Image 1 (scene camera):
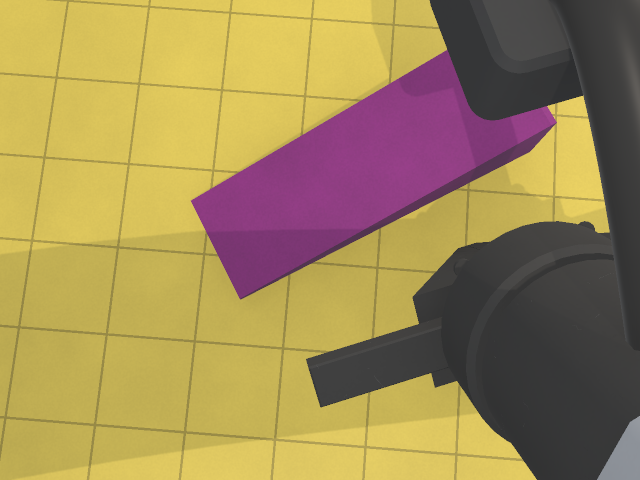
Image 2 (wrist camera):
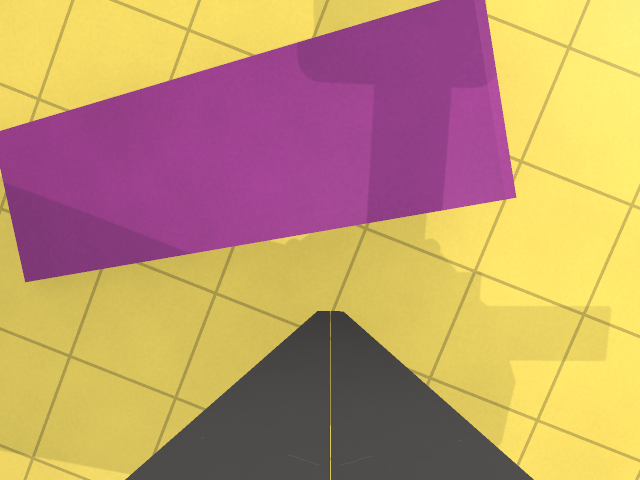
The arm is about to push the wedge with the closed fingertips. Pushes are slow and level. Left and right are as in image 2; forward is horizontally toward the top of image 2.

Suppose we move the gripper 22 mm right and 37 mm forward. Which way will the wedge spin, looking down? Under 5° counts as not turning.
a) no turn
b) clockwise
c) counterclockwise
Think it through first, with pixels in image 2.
The push goes from (330, 319) to (419, 168).
In image 2, it goes mostly up.
The center of mass is at (288, 151).
The push's line passes right of the center of mass.
Pushing up, right of the center of mass, turns it counterclockwise.
Answer: c
